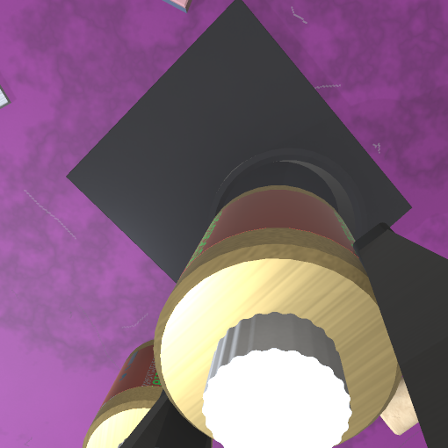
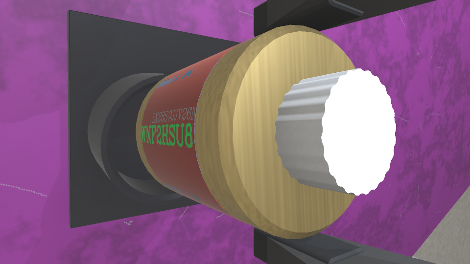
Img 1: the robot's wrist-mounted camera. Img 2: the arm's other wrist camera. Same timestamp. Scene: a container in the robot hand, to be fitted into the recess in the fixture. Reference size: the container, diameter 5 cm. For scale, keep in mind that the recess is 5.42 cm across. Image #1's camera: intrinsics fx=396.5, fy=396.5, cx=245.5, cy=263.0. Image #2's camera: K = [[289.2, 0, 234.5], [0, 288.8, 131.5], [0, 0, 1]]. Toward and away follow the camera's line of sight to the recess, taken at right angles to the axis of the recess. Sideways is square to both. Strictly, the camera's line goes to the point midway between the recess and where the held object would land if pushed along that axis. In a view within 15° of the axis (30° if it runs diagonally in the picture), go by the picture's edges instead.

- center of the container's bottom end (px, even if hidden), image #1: [276, 258]
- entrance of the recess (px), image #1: [288, 231]
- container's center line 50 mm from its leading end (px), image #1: [276, 338]
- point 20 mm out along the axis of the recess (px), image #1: [296, 240]
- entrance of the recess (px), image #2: [172, 141]
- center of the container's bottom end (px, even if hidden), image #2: [197, 132]
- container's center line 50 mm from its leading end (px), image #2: [282, 132]
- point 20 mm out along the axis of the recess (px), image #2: [192, 151]
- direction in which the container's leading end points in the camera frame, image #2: [-0.56, 0.00, 0.83]
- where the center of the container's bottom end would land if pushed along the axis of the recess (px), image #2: [174, 123]
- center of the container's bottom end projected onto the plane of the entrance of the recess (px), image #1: [270, 245]
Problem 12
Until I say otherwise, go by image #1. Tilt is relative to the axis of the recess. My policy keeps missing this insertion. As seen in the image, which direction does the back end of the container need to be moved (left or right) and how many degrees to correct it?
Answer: Right, 7 degrees
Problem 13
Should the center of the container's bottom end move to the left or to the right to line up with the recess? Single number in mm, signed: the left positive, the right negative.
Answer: -6.8
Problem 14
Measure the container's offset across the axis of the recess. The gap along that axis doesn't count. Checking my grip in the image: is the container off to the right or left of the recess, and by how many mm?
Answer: Left, 6.8 mm
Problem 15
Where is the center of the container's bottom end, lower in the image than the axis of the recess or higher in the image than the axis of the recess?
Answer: lower
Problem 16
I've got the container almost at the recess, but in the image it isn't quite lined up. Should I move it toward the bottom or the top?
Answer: top
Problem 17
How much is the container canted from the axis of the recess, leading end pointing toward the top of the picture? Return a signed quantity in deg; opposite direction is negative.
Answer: +8
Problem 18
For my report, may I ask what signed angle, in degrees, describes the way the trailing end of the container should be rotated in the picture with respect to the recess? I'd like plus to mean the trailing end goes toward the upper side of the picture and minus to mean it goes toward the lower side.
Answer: +8°
